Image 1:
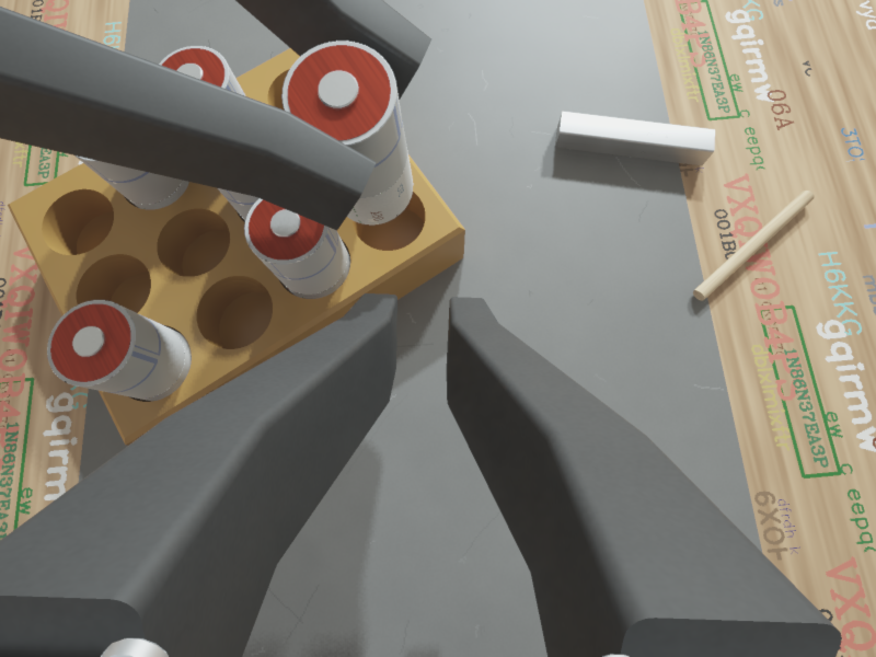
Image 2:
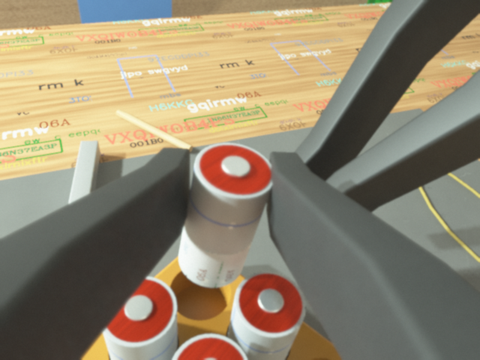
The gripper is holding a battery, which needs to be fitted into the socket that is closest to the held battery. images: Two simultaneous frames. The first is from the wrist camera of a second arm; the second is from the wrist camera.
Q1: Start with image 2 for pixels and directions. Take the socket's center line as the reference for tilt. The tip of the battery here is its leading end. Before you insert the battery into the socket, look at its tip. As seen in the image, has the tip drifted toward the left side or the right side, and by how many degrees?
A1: The left side, 6 degrees

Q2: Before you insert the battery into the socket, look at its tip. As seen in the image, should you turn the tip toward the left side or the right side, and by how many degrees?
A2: The right side, 6 degrees

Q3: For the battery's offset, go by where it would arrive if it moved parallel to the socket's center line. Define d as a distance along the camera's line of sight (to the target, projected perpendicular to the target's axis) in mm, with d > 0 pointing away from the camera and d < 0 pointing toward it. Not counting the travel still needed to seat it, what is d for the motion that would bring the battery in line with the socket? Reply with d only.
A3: 0.8

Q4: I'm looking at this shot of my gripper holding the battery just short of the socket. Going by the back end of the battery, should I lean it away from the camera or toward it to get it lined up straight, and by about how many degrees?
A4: Toward the camera, 2°

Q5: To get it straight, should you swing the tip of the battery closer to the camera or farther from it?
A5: farther

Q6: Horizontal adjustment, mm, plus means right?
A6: -3.4 mm
